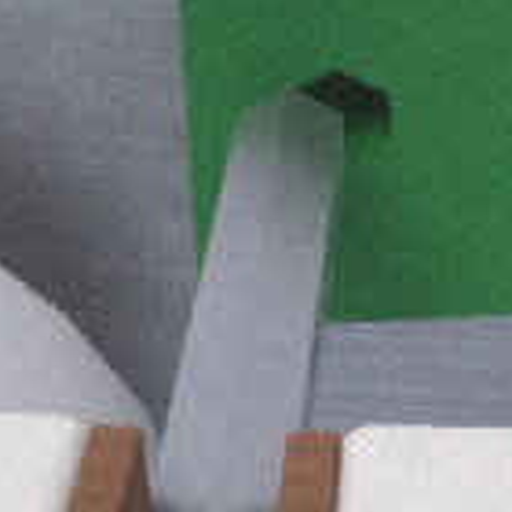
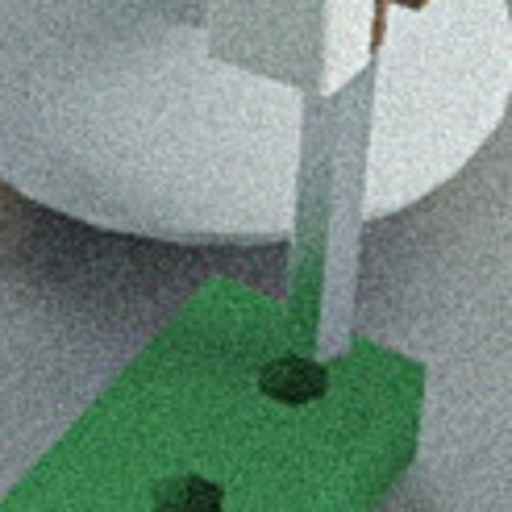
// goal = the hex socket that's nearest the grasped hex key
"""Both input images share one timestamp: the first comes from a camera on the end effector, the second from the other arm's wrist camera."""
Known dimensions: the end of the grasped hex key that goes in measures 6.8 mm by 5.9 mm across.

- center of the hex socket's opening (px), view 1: [336, 124]
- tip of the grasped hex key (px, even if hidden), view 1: [293, 136]
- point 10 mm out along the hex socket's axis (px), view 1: [342, 206]
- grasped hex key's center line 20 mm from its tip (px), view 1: [257, 334]
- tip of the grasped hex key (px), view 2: [315, 344]
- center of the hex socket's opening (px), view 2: [292, 380]
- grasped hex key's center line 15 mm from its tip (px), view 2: [328, 206]
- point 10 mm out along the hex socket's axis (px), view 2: [298, 297]
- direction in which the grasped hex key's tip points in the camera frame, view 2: [-0.07, 0.74, 0.67]
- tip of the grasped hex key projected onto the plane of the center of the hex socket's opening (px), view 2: [313, 367]
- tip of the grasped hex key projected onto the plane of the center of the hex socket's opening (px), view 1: [292, 114]
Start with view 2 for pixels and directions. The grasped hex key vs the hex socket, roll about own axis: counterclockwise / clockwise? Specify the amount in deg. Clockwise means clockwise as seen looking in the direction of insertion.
0°
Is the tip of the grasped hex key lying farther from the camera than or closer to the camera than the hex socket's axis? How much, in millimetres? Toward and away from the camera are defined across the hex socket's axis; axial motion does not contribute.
1.9 mm farther
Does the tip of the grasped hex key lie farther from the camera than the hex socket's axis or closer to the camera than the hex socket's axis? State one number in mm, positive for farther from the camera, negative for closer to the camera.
1.9
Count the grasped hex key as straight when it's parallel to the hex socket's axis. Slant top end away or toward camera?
toward
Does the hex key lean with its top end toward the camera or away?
away
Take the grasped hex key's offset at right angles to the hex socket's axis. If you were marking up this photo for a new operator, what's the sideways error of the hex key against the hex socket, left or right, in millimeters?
Right, 1.8 mm
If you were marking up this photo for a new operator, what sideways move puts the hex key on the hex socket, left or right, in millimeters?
Left, 1.8 mm
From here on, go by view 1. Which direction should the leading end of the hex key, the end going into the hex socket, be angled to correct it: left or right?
left
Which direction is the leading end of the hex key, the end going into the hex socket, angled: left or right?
right
